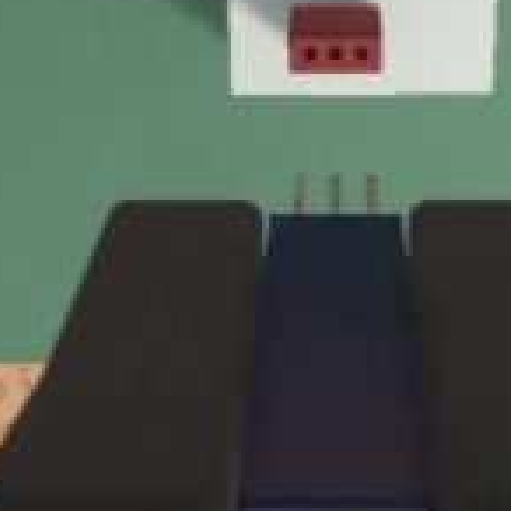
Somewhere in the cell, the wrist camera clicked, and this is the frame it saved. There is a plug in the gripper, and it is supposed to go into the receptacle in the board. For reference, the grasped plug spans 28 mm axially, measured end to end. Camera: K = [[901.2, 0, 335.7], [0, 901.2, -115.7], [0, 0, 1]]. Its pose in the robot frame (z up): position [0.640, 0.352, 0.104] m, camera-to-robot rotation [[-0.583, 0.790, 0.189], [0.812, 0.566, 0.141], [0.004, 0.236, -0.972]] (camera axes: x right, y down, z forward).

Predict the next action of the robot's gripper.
It's lined up and straight, so guide it straight in.
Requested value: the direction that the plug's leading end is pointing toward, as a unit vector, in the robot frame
[-0.01, 0.00, -1.00]
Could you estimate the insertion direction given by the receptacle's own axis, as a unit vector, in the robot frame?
[0.00, 0.00, -1.00]
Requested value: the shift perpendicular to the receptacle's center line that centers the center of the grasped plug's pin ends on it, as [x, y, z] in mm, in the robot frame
[0.1, 0.1, 0.0]
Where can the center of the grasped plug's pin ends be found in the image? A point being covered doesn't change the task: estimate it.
(336, 179)
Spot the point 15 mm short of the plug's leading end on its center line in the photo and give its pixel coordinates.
(336, 326)
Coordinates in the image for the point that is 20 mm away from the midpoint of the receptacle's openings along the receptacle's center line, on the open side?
(336, 164)
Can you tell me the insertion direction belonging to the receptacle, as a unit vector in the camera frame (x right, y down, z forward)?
[0.00, -0.24, 0.97]
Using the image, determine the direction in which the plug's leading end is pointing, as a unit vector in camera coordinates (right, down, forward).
[0.00, -0.24, 0.97]
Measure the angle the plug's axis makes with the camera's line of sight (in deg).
32.1
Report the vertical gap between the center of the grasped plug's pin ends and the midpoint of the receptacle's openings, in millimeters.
22
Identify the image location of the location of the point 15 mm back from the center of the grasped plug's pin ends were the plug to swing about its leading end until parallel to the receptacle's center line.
(337, 325)
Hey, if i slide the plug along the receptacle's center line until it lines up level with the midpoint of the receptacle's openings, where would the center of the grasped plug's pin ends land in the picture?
(335, 53)
